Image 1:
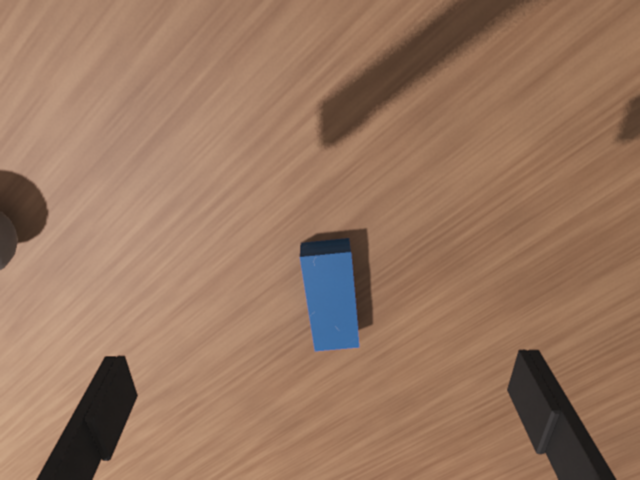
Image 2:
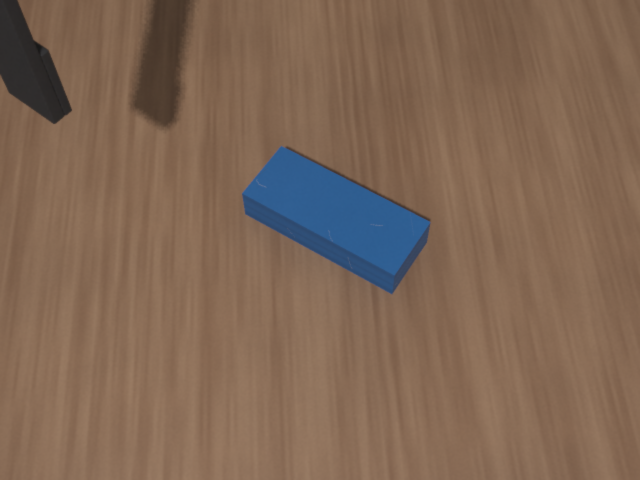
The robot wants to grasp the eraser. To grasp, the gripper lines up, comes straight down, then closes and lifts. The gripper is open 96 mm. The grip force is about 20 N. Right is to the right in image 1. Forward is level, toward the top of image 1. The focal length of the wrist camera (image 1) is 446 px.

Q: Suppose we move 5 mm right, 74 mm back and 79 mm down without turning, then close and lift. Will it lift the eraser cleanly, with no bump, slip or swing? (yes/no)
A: no
